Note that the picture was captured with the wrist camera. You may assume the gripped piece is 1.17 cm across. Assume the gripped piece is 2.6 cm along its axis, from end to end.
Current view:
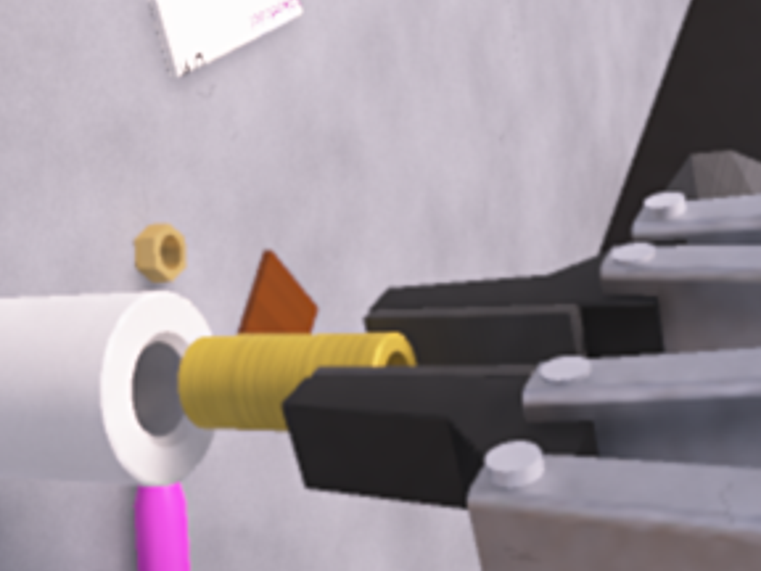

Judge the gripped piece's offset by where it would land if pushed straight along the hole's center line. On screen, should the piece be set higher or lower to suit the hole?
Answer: lower

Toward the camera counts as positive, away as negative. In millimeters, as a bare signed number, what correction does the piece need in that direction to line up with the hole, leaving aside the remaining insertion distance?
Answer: 2.5

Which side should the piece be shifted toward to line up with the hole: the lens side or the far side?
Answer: the lens side

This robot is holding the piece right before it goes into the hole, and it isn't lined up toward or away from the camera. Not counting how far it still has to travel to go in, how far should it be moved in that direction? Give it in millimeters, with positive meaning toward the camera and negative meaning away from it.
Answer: +2.5 mm
